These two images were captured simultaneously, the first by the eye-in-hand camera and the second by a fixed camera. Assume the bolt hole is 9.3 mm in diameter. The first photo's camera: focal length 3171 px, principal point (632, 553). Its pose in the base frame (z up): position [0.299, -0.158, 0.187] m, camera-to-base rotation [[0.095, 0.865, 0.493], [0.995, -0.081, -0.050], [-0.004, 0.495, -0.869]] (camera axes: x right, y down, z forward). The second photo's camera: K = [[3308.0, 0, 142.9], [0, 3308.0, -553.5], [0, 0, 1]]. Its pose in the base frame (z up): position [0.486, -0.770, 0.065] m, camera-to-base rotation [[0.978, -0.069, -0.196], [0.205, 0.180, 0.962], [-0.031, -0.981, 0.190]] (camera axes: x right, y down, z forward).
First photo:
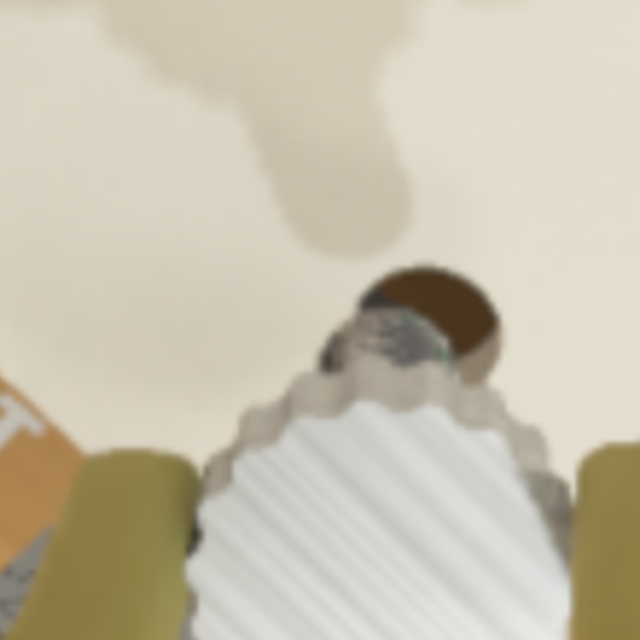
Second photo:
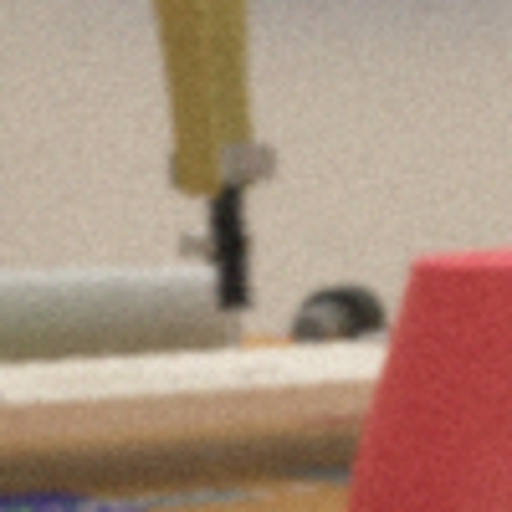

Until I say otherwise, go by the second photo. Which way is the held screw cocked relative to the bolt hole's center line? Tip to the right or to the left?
Right
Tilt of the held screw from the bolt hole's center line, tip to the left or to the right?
Right
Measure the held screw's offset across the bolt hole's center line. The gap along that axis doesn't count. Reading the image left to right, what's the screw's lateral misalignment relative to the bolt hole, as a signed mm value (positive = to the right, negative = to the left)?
-3 mm
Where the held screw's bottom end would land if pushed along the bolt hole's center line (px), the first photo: (397, 293)
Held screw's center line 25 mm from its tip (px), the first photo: (384, 555)
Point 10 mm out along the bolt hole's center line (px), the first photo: (415, 412)
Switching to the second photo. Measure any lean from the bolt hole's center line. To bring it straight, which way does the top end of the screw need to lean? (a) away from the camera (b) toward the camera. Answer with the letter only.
b
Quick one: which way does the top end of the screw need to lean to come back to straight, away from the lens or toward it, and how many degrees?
Toward the lens, 5°
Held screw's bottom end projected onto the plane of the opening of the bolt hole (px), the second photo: (238, 373)
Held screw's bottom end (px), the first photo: (385, 370)
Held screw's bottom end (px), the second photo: (236, 313)
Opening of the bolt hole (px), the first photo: (425, 336)
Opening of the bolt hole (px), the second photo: (256, 372)
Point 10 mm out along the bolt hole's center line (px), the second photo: (254, 313)
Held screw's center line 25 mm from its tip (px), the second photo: (222, 168)
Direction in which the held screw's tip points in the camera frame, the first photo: [-0.07, -0.42, 0.91]
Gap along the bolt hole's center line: 10 mm
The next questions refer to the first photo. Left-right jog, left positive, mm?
-2 mm
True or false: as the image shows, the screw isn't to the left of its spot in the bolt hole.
False
